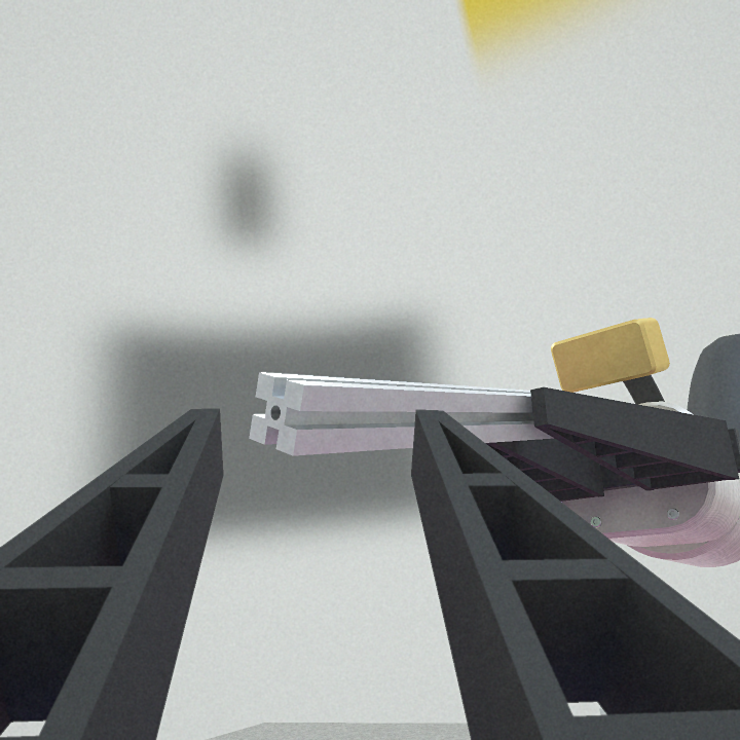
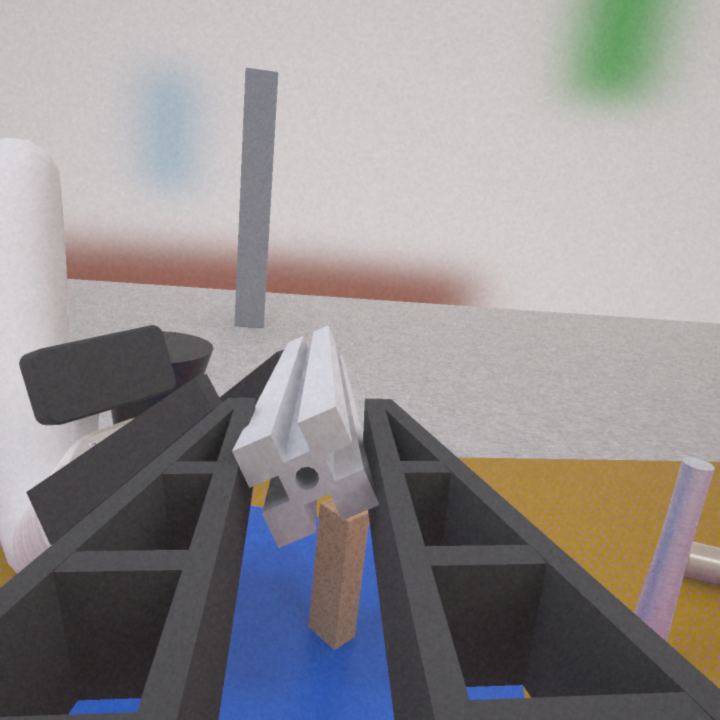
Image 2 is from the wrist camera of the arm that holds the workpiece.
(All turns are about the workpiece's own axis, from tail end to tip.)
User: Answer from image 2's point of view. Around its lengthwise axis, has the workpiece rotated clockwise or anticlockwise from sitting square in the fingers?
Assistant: anticlockwise

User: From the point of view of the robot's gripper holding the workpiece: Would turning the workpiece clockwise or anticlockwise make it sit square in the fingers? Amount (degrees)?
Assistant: 24° clockwise

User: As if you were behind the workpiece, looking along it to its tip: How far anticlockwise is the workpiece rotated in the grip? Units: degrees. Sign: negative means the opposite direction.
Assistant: 24
